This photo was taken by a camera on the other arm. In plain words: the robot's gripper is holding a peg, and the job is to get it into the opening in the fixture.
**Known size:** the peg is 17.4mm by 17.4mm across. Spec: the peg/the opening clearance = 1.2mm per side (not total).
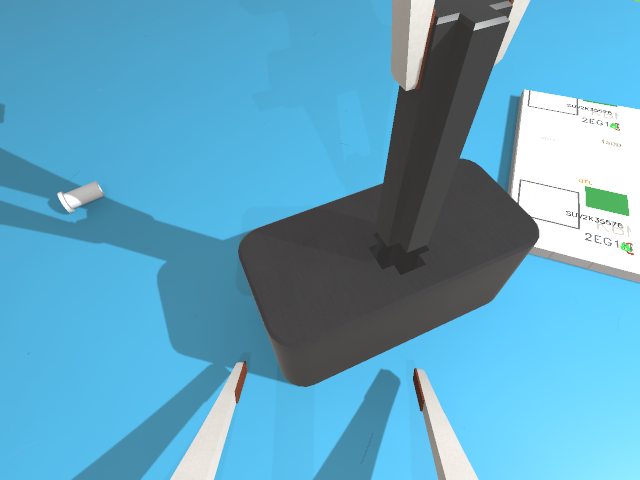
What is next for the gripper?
It's lined up and straight, so guide it straight in.

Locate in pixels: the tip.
[403, 230]

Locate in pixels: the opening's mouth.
[398, 248]

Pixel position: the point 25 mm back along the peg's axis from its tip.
[416, 179]

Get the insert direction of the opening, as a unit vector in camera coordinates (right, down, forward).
[0.03, 0.58, 0.81]

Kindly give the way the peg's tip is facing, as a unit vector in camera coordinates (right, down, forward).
[0.02, 0.59, 0.81]

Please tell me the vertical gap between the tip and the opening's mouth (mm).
10.7

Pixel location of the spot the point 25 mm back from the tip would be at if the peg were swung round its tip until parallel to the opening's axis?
[416, 179]

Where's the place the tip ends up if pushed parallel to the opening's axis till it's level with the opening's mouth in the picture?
[398, 248]

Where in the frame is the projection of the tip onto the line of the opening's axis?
[403, 231]
